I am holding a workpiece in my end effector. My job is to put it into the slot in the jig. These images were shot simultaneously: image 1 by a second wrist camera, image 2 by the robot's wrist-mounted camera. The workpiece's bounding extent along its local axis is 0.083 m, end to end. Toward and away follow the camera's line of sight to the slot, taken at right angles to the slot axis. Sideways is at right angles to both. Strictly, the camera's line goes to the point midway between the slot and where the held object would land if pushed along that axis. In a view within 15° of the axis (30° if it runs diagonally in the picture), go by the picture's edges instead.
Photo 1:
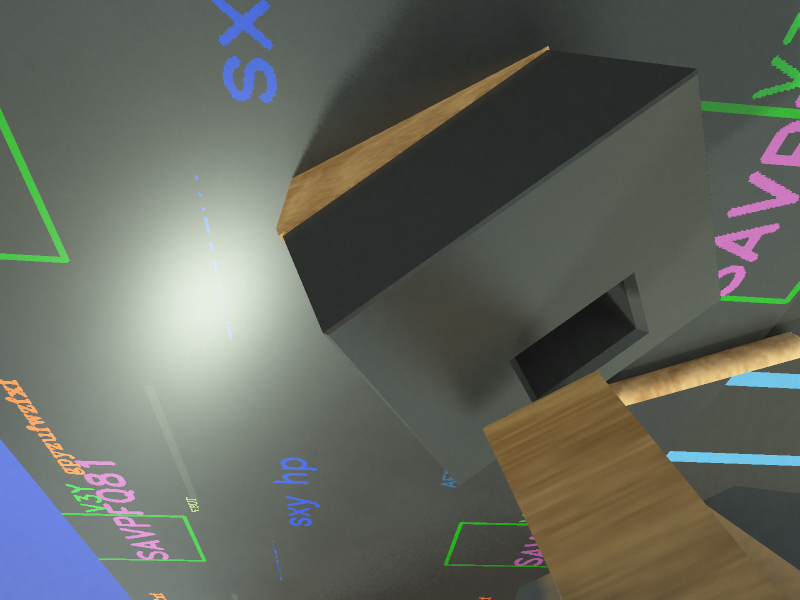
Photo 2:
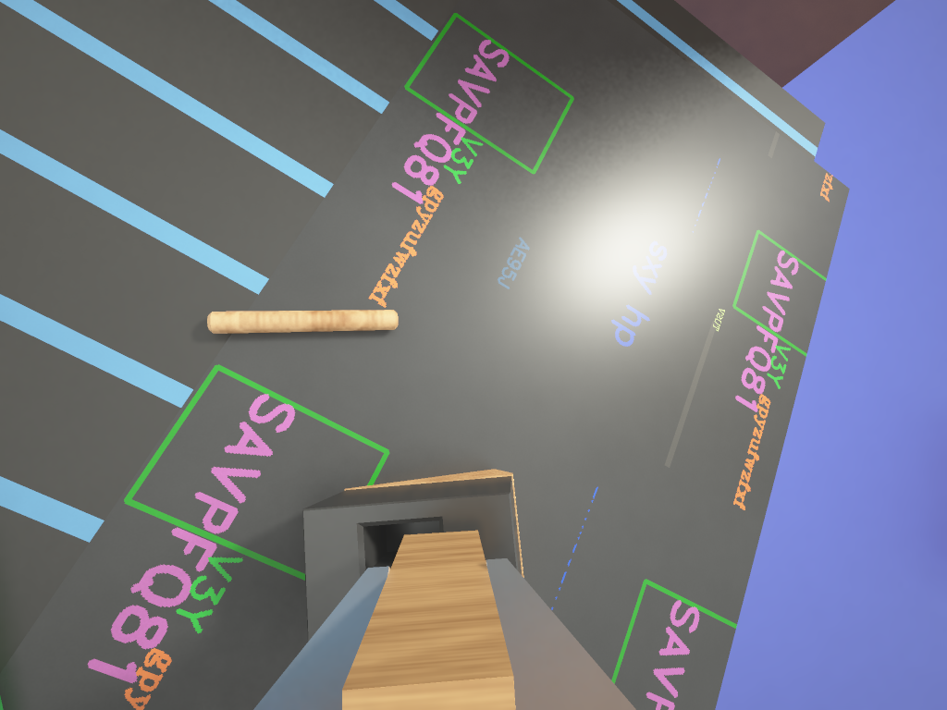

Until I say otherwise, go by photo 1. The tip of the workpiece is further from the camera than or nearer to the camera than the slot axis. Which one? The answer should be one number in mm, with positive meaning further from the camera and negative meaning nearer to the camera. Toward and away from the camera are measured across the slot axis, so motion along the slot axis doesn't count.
-3.3
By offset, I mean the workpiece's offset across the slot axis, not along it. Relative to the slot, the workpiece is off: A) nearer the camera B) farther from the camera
A
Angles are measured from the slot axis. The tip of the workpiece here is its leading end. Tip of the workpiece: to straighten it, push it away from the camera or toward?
Toward
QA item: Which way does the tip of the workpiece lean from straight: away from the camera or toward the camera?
The tip leans 2.1° away from the camera.
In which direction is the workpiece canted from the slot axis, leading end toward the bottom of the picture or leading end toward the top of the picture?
up
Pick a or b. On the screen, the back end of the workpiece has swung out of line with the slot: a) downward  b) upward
a
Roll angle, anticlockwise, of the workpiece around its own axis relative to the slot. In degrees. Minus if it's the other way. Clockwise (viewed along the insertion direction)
-2.6
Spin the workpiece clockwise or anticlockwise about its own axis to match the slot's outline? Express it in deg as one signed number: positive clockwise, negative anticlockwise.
-2.6
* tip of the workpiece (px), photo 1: [547, 417]
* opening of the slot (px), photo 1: [583, 346]
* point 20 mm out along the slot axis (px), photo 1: [657, 409]
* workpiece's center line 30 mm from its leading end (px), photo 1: [643, 572]
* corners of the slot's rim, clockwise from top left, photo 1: [518, 361], [628, 283], [641, 332], [541, 403]
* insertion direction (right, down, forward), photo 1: [-0.35, -0.49, 0.80]
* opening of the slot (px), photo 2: [401, 548]
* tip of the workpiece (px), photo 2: [442, 553]
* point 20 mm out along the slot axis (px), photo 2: [384, 568]
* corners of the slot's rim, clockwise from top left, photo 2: [361, 527], [438, 521], [442, 570], [364, 576]
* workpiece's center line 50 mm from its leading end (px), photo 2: [437, 623]
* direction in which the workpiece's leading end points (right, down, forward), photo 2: [-0.05, 0.14, 0.99]
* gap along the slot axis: 8.7 mm
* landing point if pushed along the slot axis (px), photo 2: [446, 545]
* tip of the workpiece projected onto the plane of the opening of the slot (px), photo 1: [522, 389]
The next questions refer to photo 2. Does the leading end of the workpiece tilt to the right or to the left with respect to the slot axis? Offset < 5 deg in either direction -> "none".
left
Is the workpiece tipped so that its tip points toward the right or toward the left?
Its tip points toward the left.
